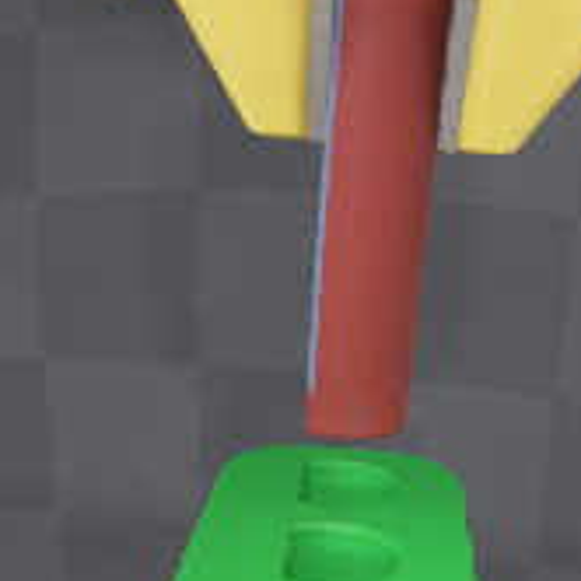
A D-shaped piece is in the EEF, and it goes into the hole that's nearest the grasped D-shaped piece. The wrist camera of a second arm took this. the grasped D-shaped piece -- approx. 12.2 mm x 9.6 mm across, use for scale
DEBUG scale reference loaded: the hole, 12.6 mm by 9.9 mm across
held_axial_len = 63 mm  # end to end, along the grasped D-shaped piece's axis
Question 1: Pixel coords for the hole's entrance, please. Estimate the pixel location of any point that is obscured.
(340, 482)

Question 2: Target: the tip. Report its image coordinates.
(344, 420)

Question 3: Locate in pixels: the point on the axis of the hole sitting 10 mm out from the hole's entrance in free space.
(346, 391)

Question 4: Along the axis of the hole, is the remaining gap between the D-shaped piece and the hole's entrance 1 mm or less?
No

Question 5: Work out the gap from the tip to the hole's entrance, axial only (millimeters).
7.9

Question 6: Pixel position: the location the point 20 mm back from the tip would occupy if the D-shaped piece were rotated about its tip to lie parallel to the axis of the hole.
(361, 220)

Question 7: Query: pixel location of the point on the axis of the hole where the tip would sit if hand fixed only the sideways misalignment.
(345, 411)

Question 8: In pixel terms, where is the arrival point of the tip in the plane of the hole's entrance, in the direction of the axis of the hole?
(339, 494)

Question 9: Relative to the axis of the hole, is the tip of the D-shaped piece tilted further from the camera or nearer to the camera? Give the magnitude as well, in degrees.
0.1° further

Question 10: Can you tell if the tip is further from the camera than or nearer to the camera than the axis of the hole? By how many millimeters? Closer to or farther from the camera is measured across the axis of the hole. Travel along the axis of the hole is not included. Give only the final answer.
3.1 mm nearer

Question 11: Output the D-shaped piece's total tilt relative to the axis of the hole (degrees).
0.1
